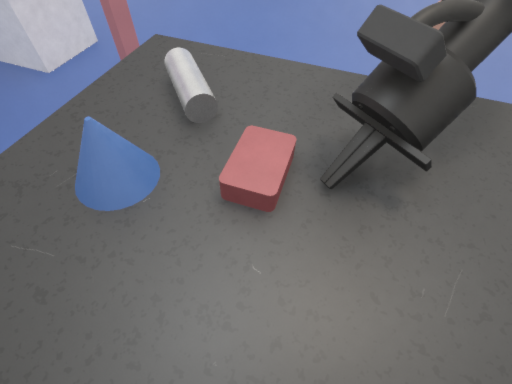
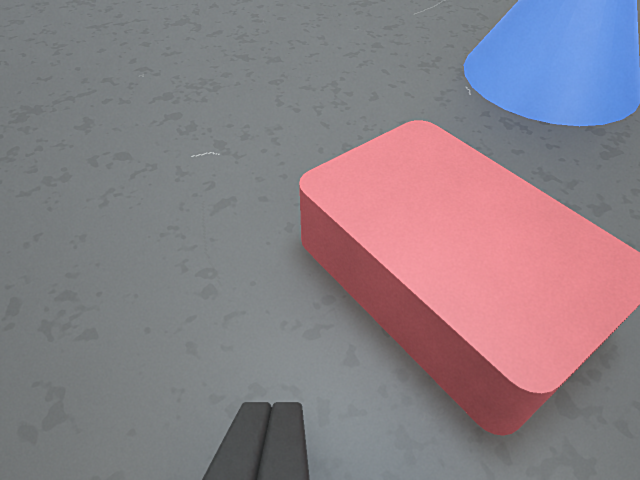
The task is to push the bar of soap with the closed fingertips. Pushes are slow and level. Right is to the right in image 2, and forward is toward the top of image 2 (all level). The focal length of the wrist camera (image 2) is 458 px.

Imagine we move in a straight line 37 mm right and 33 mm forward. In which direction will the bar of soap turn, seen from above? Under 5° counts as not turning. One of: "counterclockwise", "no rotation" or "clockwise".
no rotation
